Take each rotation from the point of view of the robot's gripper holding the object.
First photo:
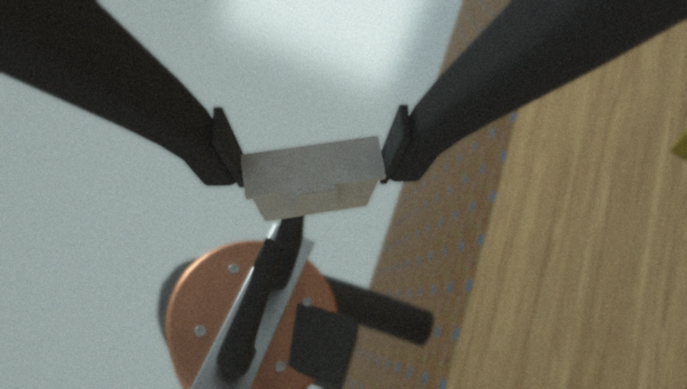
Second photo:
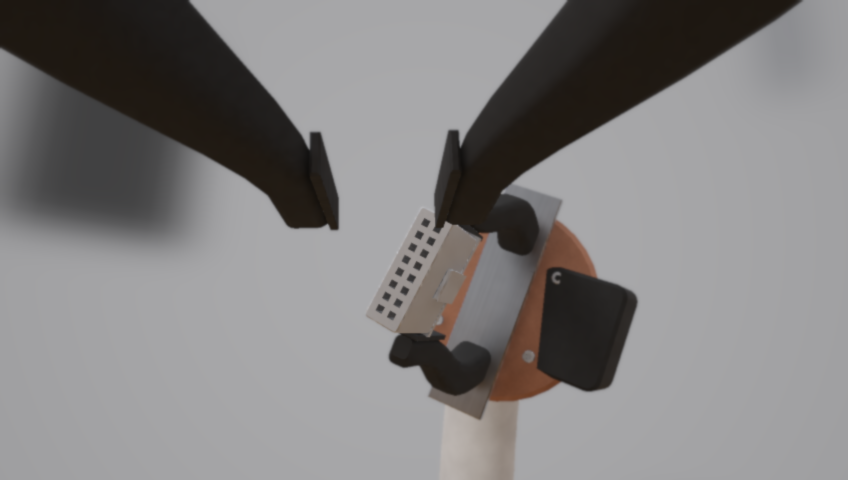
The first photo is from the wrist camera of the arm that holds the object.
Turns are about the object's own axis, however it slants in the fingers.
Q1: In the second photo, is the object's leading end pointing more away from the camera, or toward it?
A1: Toward
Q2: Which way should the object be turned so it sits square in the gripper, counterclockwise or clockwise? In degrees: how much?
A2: Clockwise, 7°
